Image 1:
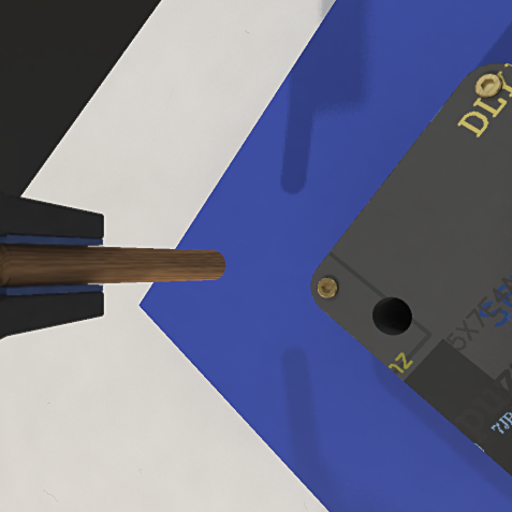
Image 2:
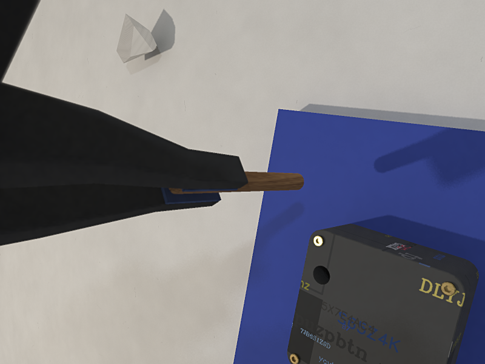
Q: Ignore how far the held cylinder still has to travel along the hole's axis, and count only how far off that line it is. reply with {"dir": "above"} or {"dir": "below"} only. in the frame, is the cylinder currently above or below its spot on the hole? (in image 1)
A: {"dir": "above"}

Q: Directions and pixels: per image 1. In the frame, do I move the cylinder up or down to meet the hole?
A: down

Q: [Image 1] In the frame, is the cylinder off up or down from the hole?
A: up

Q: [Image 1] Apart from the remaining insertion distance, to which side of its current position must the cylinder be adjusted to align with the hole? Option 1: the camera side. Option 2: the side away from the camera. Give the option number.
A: 1

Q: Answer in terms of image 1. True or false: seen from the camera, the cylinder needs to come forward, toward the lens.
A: True
